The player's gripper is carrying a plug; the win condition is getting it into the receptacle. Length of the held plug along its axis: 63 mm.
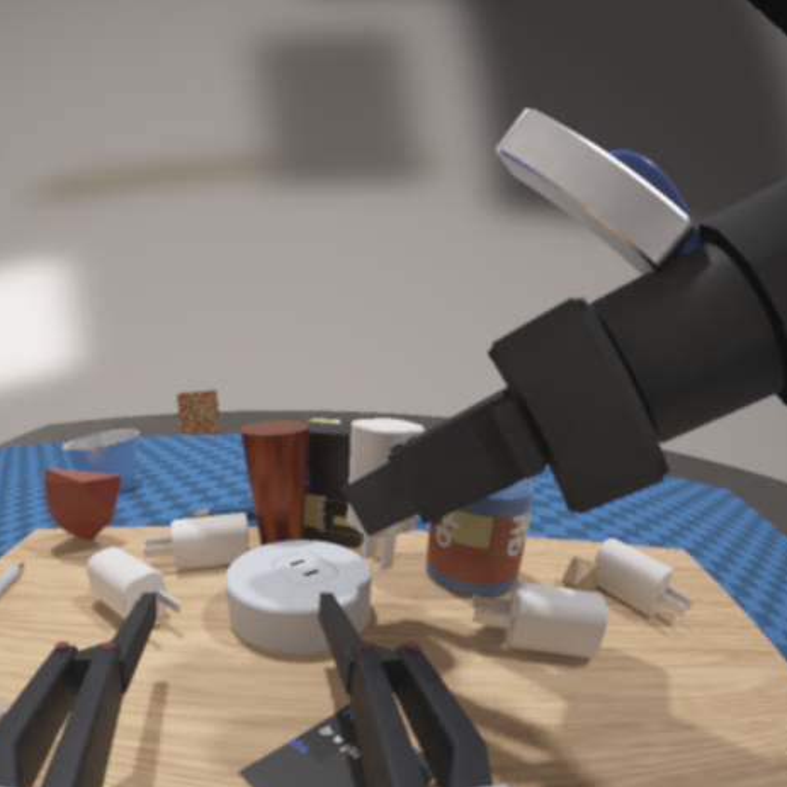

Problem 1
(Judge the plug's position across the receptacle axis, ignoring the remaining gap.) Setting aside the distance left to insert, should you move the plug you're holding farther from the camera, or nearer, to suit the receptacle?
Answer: Farther

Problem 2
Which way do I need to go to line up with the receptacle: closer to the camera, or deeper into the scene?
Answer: Deeper into the scene.

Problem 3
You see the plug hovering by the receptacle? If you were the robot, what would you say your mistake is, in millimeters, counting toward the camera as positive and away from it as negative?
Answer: +11.3 mm

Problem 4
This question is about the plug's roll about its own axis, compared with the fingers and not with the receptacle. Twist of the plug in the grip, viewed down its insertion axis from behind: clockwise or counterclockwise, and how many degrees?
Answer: Clockwise 26.3°

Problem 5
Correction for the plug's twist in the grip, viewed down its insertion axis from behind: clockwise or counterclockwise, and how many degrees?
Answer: Counterclockwise 26.3°

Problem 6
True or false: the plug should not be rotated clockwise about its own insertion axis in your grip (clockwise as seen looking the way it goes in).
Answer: True

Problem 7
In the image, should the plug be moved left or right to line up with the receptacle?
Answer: Left

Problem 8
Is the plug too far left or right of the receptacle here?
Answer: right

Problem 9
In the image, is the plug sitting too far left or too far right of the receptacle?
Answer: Right

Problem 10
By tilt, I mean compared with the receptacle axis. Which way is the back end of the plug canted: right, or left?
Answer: It's canted right.

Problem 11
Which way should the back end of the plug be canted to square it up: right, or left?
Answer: It should be canted left.
